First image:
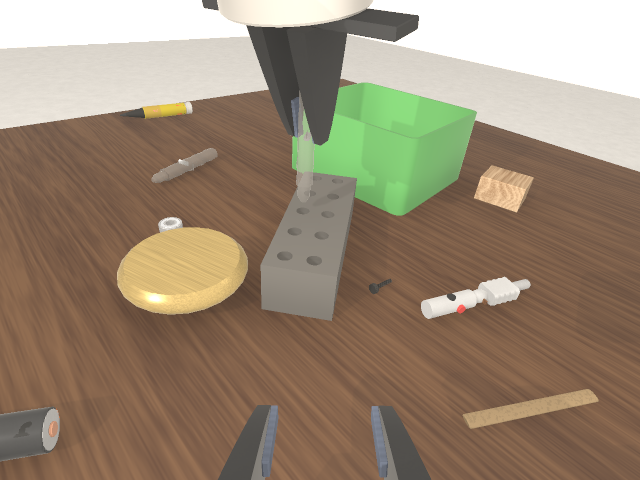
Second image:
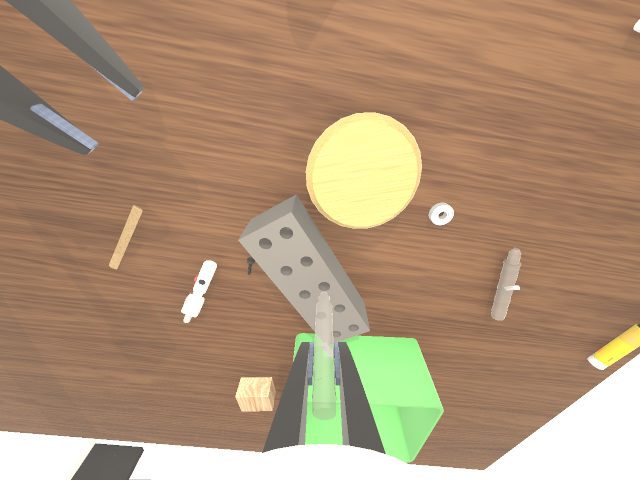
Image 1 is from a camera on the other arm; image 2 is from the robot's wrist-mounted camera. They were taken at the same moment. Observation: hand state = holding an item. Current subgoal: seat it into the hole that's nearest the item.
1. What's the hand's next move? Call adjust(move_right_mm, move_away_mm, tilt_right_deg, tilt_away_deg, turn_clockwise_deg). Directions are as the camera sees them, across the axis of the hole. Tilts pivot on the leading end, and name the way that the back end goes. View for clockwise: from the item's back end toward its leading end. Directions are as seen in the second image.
adjust(0.0, 0.0, 0, 0, 0)
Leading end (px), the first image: (303, 201)
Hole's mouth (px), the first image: (302, 210)
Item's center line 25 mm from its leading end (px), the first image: (305, 168)
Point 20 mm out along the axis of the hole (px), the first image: (304, 185)
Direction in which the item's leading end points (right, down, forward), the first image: [-0.07, 0.82, 0.57]
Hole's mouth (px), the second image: (324, 286)
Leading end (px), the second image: (324, 293)
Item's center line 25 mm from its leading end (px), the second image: (324, 318)
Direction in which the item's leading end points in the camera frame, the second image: [0.01, -0.51, 0.86]
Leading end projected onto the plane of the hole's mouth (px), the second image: (324, 286)
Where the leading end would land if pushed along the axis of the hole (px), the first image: (302, 210)
